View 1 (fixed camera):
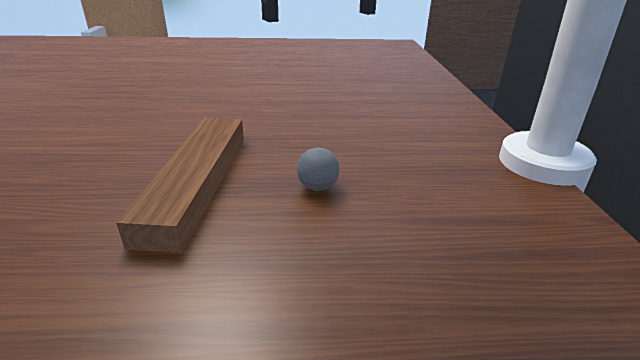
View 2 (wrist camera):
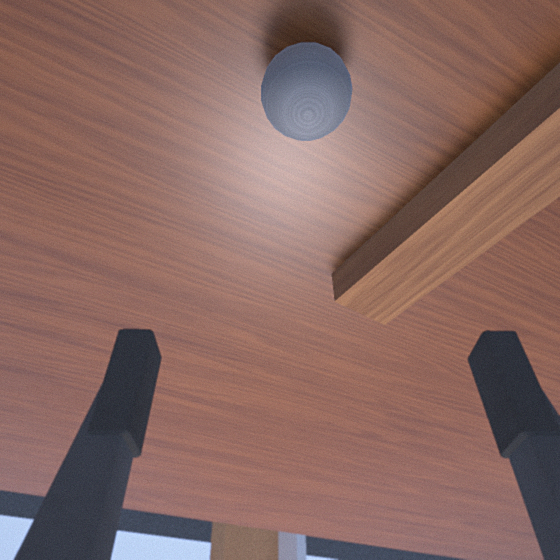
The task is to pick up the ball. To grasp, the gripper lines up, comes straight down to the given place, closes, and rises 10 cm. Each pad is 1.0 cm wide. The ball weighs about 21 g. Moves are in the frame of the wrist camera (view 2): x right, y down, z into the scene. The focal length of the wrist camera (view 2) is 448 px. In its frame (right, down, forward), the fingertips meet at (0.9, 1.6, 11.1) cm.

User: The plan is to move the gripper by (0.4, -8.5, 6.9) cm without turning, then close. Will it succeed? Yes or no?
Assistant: No
